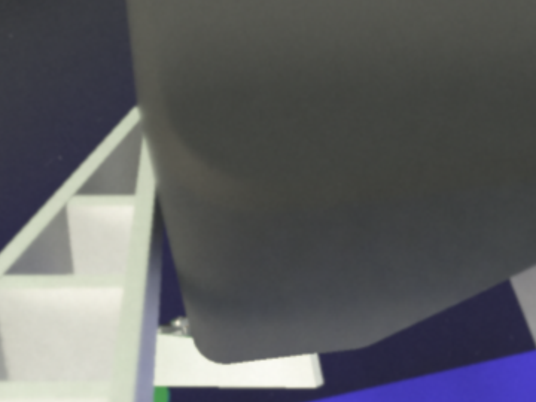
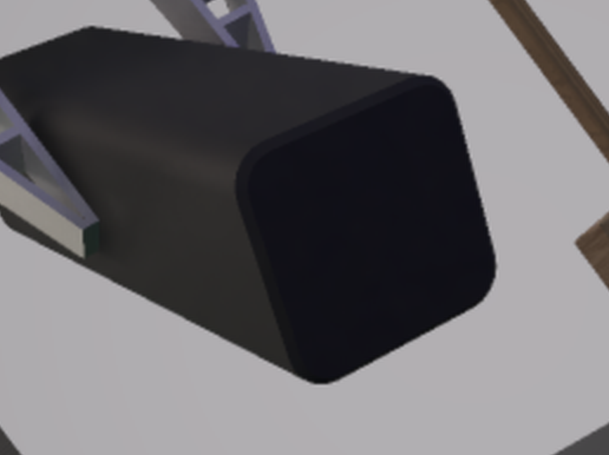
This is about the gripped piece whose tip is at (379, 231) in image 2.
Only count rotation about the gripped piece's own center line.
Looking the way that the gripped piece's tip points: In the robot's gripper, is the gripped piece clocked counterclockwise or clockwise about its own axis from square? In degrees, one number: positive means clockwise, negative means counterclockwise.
-6

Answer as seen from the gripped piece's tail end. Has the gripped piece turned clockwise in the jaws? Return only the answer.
no
